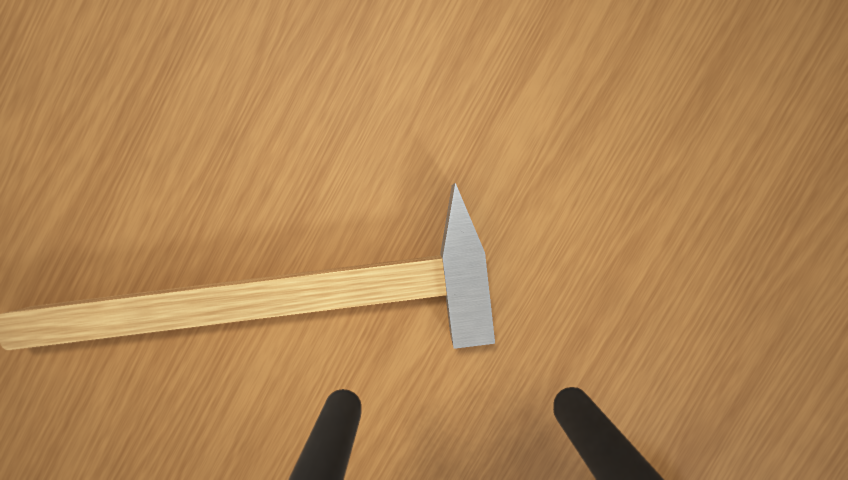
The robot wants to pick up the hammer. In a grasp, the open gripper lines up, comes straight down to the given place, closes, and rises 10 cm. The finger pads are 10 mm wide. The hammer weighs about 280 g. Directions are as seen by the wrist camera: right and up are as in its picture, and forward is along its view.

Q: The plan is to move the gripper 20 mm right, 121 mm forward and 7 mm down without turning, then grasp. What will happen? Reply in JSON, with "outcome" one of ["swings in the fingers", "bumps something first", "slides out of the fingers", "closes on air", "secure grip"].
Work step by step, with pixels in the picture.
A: Open fingertips: [432, 330] and [520, 329]
Their height above the table: 5 mm
Way in: clear.
The fingers overlap it by 16 mm from their tips.
Width at the pads: 21 mm
Once gripped, the pads press on it about 10° from head-on.
Weight: about 280 g
Center of mass: [427, 281], 37 mm horizontally from the middle of where it's gripped
The pads can hold that.
Answer: {"outcome": "secure grip"}

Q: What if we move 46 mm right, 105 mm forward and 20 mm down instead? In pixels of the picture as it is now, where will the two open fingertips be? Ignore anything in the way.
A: [481, 362] and [576, 361]

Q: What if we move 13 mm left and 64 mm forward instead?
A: [354, 344] and [473, 343]
